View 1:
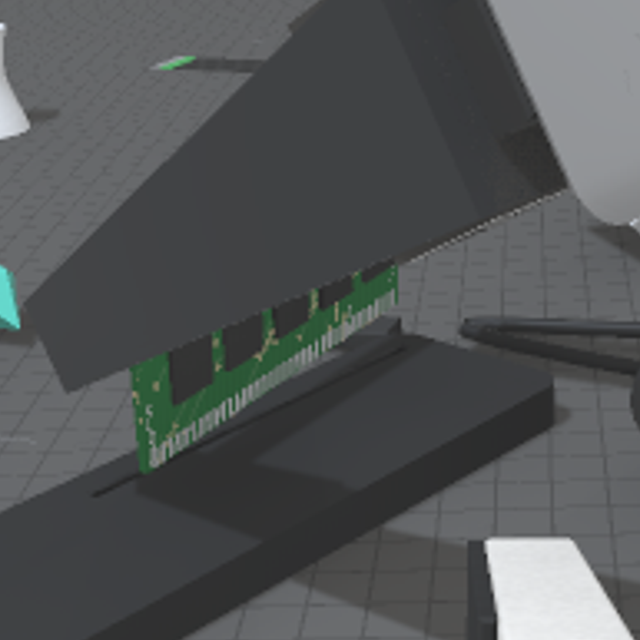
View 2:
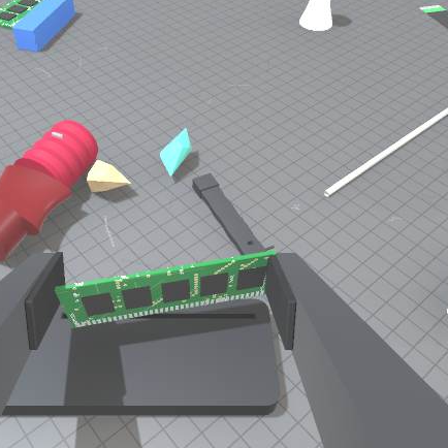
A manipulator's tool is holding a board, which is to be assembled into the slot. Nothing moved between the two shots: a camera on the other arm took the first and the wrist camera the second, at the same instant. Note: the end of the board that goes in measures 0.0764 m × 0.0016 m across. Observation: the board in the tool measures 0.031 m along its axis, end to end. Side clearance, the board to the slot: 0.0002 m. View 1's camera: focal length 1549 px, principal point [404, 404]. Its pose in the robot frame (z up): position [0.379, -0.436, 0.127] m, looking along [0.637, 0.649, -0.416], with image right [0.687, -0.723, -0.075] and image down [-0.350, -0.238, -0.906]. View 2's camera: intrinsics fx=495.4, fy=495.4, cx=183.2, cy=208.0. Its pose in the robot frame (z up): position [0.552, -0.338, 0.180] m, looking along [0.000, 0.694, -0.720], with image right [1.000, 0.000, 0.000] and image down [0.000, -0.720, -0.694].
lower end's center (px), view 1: [281, 379]
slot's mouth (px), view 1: [262, 413]
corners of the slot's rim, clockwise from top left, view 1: [94, 490], [397, 347], [405, 349], [102, 493]
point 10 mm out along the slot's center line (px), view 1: [256, 364]
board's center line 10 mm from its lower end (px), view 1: [279, 332]
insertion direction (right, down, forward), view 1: [0.08, 0.91, 0.42]
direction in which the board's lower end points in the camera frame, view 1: [-0.01, 0.86, 0.51]
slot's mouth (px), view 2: [158, 315]
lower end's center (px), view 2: [171, 309]
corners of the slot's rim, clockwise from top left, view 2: [65, 313], [251, 313], [252, 317], [64, 317]
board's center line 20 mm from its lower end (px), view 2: [169, 285]
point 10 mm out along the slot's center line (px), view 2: [157, 301]
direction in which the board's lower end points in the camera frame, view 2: [0.02, 0.59, 0.80]
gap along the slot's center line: 5.1 mm
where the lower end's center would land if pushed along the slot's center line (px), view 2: [171, 316]
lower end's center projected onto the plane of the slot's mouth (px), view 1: [284, 404]
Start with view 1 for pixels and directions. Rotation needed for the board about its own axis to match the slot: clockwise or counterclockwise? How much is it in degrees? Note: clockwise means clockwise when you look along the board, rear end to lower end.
10° clockwise
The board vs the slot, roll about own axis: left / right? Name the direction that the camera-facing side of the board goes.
right
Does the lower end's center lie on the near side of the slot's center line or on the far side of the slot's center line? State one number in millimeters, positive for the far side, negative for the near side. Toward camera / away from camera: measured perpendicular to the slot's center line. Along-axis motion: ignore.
+2.9
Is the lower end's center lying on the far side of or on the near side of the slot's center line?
far side
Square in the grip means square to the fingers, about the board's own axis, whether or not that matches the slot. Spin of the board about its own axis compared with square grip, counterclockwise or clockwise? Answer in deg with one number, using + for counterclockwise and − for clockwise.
+10
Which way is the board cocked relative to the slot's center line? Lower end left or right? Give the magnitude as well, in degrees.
4° left
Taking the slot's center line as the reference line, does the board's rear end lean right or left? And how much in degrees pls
4° right
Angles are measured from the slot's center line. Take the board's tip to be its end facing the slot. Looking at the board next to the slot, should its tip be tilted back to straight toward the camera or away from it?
Its tip should be tilted back toward the camera.
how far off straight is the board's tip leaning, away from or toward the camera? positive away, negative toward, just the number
+6°
